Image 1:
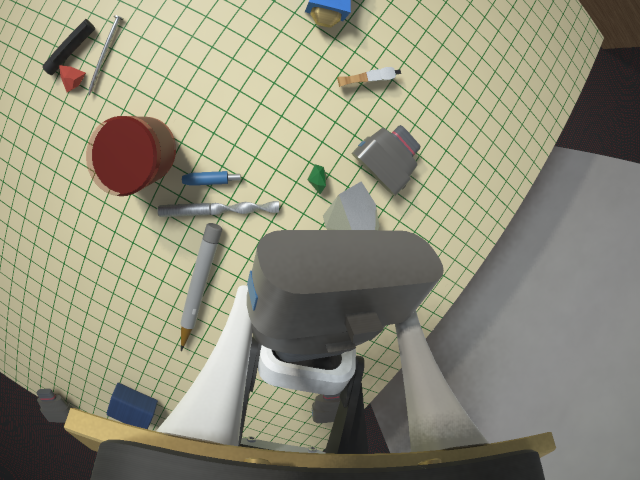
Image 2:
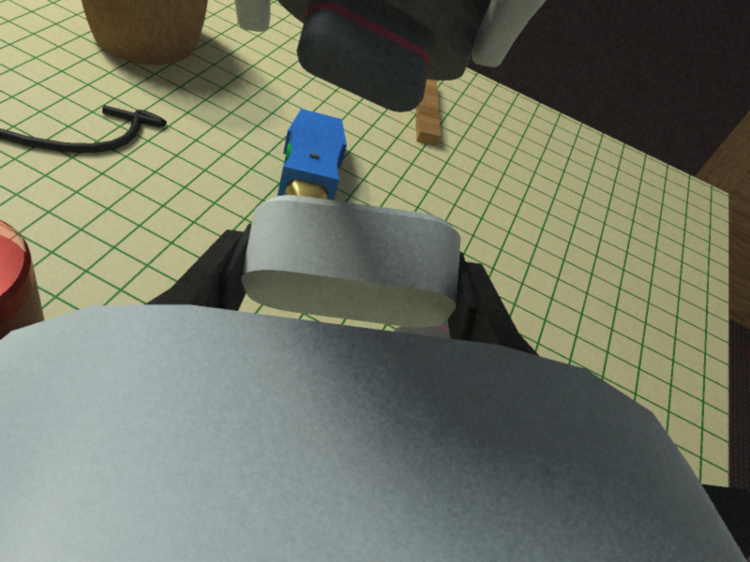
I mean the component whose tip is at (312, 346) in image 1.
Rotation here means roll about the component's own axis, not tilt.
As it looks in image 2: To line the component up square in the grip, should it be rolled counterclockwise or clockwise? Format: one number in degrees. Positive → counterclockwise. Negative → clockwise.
+18

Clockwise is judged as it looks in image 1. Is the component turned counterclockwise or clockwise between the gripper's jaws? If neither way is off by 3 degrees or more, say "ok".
counterclockwise

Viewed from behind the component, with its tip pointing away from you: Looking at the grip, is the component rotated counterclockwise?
yes

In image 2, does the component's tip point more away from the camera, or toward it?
toward
